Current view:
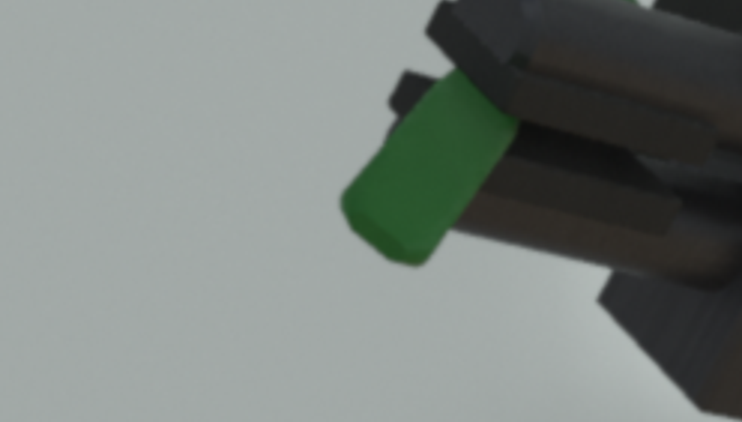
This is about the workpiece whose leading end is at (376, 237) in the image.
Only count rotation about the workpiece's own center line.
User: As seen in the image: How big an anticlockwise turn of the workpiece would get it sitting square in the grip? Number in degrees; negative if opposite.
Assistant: 11

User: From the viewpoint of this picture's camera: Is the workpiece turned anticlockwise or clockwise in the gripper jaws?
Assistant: Clockwise

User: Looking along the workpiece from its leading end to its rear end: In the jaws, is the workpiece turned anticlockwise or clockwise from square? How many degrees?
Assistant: Clockwise, 11 degrees

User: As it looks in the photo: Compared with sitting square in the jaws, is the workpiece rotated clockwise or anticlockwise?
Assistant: Clockwise
